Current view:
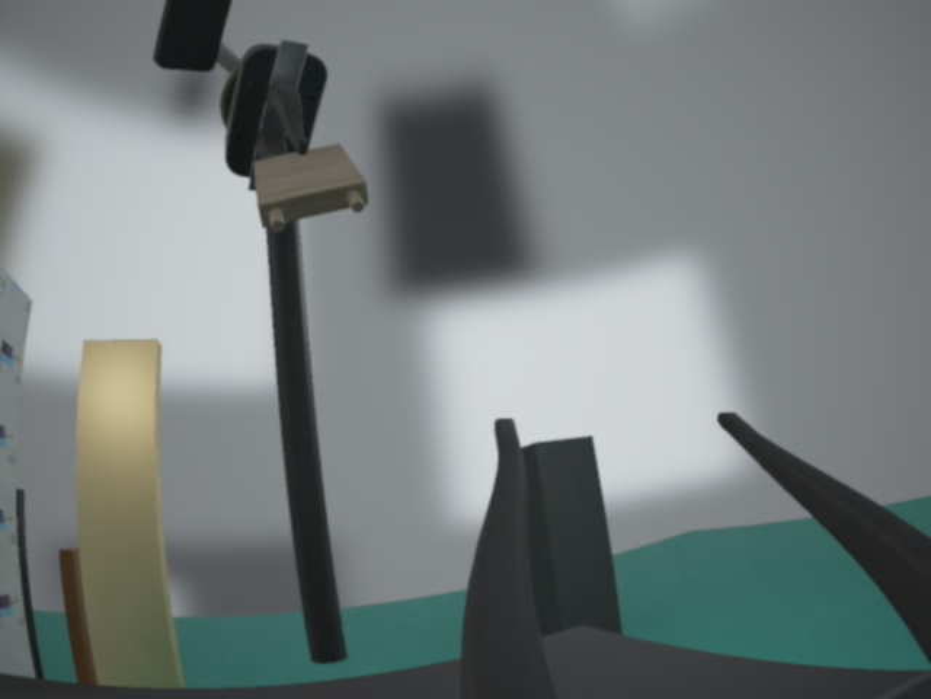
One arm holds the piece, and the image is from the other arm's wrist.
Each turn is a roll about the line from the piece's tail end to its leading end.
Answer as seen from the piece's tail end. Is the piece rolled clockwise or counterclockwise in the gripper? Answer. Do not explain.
clockwise
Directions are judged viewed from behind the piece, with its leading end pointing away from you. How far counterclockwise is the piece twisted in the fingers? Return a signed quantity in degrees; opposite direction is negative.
-22
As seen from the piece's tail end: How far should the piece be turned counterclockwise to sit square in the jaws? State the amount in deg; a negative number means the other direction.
22
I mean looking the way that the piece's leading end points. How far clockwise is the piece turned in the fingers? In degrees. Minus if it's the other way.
22
